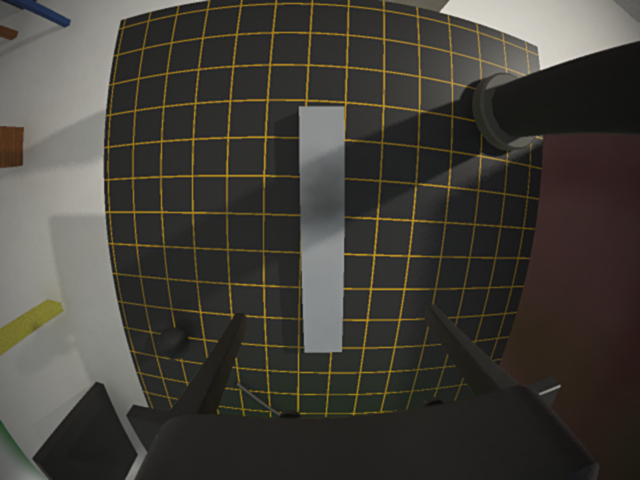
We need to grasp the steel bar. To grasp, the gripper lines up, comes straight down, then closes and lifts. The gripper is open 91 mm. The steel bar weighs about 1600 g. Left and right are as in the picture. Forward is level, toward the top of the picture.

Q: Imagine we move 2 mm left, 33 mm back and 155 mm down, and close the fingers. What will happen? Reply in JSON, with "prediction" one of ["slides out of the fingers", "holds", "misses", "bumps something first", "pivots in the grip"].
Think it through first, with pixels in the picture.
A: Open fingertips: (278, 276) and (366, 273)
Their height above the table: 7 mm
Way in: clear.
The fingers overlap it by 13 mm from their tips.
Width at the pads: 41 mm
Once gripped, the pads press on it head-on.
Weight: about 1600 g
Center of mass: (322, 238), 40 mm horizontally from the middle of where it's gripped
That's more twist than the pads can resist.
Answer: {"prediction": "pivots in the grip"}
